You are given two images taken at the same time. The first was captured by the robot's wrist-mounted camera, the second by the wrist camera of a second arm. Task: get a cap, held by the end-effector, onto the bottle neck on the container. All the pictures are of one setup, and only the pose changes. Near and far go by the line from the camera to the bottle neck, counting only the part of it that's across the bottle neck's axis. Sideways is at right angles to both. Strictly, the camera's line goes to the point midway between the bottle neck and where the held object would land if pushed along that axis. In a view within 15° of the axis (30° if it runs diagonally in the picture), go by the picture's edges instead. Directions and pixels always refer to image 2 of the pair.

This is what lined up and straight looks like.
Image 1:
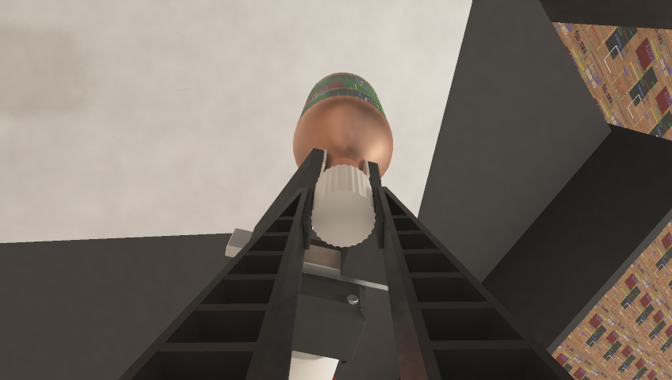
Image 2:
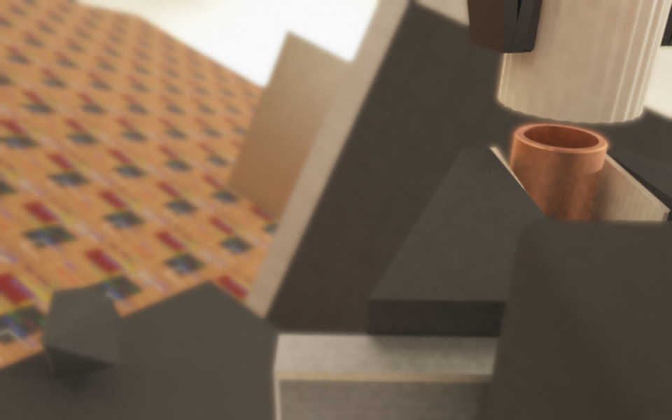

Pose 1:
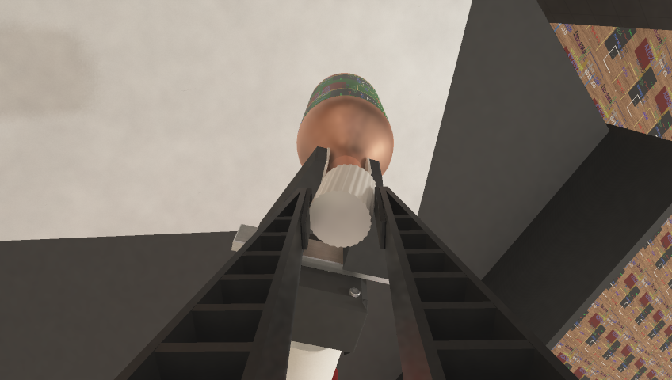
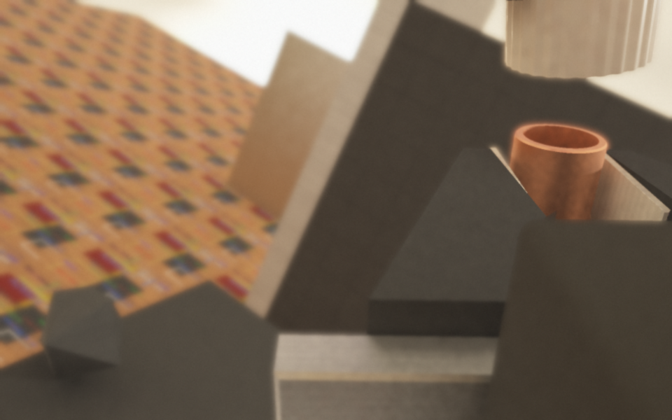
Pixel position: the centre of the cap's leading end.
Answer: [575, 57]
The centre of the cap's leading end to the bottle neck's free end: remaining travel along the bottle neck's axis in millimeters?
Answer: 13 mm

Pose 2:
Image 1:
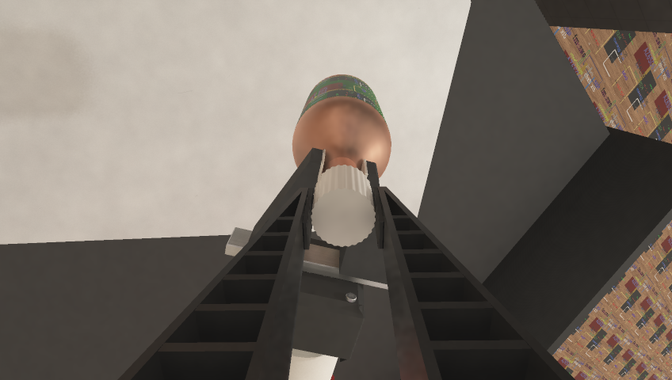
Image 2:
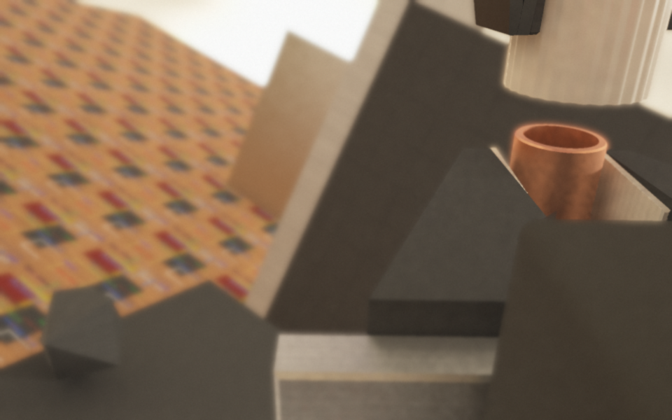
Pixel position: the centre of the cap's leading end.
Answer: [573, 88]
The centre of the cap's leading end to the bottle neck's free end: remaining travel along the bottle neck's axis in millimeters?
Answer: 8 mm

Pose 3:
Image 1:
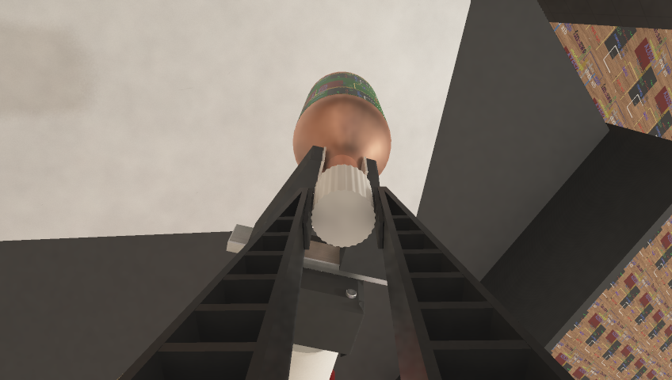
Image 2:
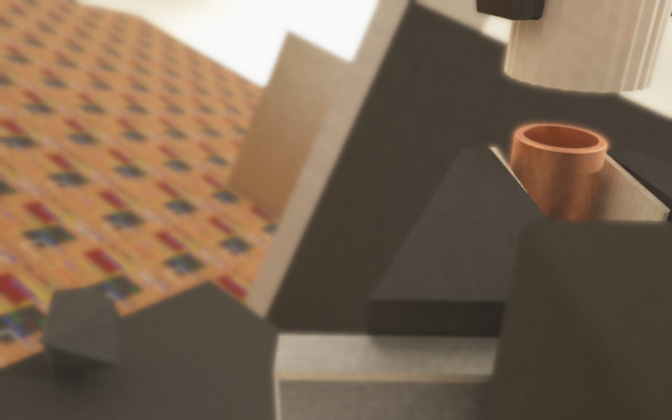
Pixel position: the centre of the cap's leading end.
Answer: [574, 75]
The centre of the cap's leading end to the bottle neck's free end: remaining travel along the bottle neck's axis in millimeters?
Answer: 10 mm
